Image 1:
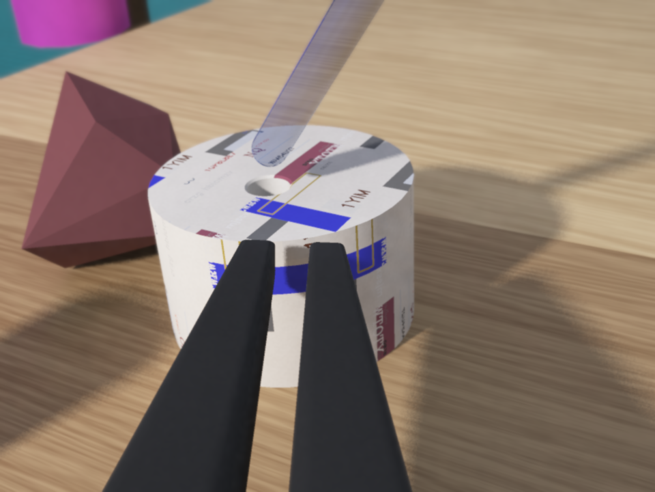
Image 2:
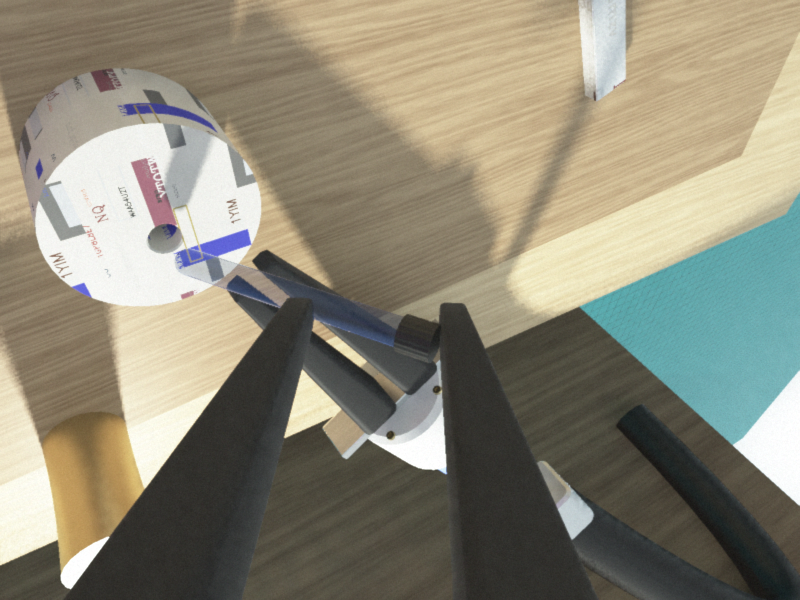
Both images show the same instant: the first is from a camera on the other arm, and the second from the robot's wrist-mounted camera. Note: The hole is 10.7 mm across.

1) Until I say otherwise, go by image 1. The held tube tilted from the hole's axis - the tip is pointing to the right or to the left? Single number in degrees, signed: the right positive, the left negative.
-29

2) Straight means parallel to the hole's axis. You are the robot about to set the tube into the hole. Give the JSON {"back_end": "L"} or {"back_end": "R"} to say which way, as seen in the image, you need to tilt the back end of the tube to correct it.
{"back_end": "L"}

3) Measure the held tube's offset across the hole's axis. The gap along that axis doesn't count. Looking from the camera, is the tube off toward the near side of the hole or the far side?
Near side

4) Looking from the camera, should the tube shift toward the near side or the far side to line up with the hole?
Far side

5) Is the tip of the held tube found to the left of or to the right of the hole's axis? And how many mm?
0.8 mm left

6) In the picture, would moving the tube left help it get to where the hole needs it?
No

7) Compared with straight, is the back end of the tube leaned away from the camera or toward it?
Toward the camera

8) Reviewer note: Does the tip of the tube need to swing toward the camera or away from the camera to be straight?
The tip needs to swing 20° toward the camera.
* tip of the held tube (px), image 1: [262, 160]
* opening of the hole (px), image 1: [268, 185]
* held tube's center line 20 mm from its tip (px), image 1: [299, 99]
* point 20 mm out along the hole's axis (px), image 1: [260, 108]
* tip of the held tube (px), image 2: [178, 258]
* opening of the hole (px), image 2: [165, 238]
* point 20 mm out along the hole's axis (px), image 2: [183, 275]
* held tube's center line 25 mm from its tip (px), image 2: [242, 280]
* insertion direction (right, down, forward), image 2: [-0.51, -0.62, 0.60]
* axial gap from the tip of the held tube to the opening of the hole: 8.1 mm
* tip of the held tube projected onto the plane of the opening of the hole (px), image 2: [171, 244]
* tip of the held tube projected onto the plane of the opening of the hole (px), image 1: [265, 191]

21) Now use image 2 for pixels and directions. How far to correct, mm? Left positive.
0.9 mm

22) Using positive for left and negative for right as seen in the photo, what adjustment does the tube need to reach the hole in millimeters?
+0.9 mm
